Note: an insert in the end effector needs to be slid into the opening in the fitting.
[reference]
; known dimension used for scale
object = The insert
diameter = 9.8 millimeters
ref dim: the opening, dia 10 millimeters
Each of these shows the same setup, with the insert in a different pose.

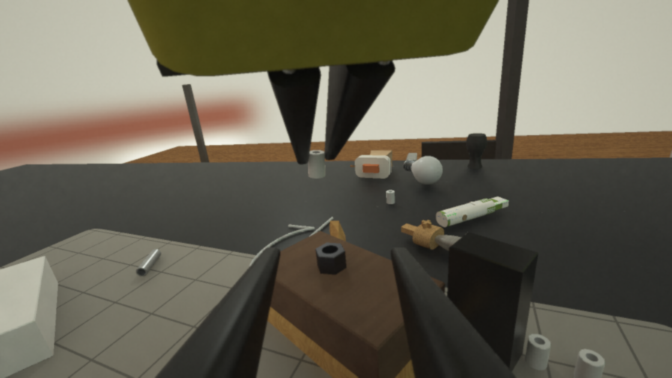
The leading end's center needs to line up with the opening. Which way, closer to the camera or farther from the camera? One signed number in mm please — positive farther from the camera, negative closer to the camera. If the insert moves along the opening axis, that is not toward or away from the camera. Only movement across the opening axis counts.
-10.9
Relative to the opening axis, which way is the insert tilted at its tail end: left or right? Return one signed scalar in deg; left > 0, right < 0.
-5
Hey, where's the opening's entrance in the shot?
[329, 249]
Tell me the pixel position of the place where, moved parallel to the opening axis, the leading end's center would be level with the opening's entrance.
[324, 241]

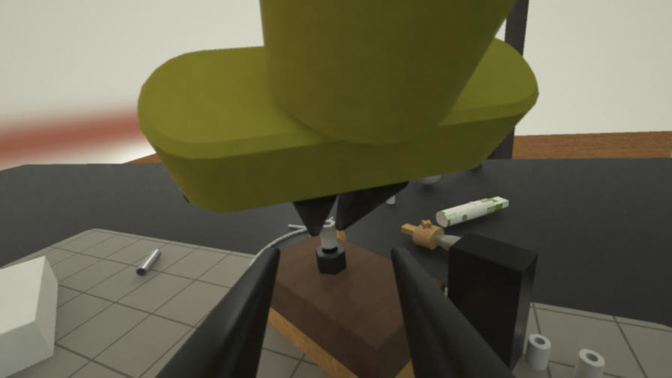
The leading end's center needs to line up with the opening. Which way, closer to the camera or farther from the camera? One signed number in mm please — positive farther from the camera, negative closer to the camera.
0.0
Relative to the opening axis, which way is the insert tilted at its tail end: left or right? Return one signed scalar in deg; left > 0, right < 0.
0
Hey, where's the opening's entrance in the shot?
[329, 249]
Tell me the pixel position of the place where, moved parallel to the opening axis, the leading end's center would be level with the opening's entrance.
[329, 249]

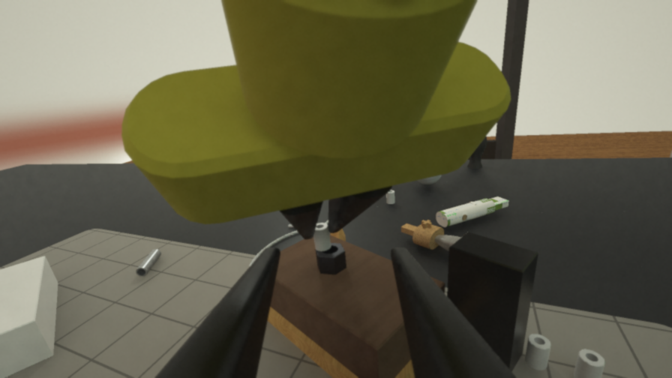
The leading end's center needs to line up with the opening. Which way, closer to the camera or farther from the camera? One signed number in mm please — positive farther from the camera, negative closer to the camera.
-3.7
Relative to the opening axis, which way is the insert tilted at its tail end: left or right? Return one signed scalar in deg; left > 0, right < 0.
2
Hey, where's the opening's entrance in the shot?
[329, 249]
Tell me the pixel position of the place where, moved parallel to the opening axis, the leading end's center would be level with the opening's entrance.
[323, 247]

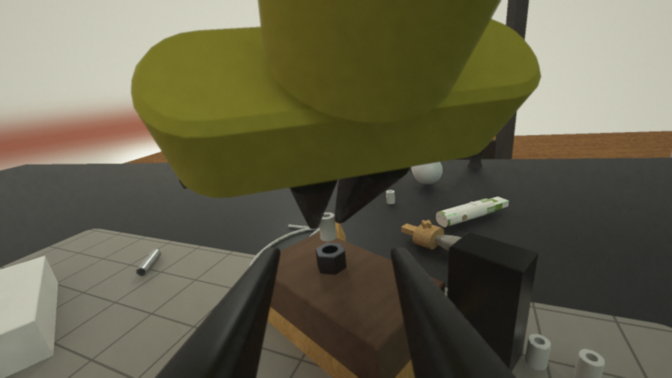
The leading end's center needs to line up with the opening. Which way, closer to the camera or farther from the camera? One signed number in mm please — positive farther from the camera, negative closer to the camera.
0.0
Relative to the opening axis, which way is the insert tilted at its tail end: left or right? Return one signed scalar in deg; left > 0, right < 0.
0
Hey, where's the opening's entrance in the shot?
[329, 249]
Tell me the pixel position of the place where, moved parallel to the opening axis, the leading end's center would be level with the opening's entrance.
[329, 249]

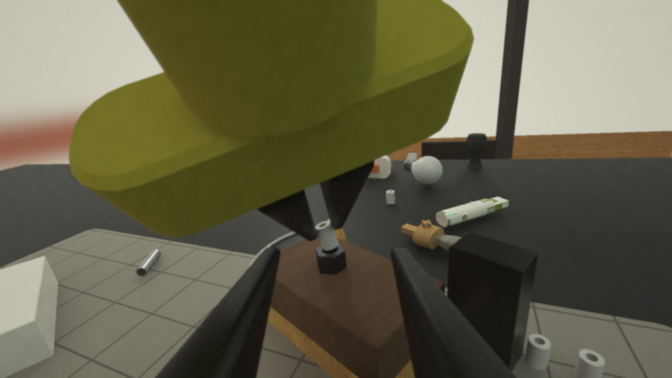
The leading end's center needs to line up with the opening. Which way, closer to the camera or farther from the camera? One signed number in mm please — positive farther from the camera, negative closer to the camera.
2.8
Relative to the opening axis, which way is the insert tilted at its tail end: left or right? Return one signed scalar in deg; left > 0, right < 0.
14
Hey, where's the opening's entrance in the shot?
[329, 249]
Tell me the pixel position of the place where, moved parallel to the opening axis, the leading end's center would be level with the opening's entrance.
[331, 251]

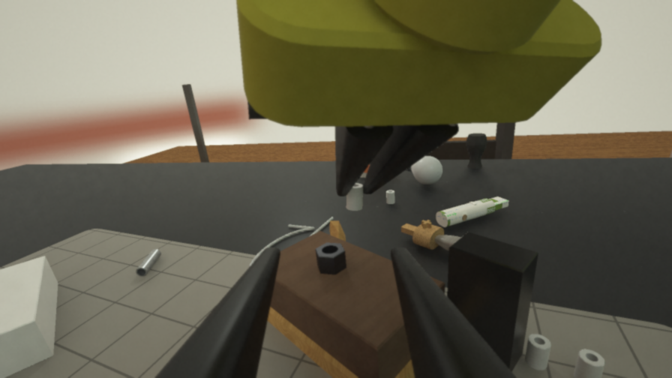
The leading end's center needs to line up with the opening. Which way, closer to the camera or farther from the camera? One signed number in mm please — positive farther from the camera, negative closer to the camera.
-8.4
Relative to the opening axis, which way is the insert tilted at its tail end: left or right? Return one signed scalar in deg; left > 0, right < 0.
-6
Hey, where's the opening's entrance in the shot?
[329, 249]
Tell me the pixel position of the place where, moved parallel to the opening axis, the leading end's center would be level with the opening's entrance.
[356, 240]

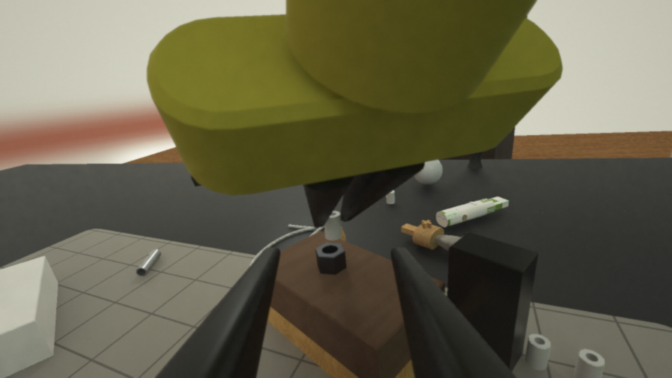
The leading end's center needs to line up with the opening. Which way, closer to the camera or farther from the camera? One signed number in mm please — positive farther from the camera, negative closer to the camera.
3.4
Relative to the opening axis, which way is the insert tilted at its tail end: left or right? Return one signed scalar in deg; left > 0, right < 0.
-2
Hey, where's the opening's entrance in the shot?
[329, 249]
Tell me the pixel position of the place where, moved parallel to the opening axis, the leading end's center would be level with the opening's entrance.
[335, 251]

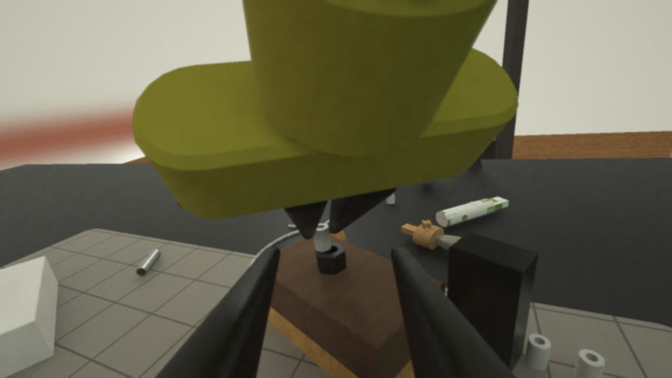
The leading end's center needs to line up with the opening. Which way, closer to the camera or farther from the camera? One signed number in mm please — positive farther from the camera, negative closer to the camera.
-3.3
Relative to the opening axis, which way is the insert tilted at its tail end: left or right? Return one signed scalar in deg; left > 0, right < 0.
0
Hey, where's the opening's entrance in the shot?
[329, 249]
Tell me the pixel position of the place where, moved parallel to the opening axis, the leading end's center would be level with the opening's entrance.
[323, 247]
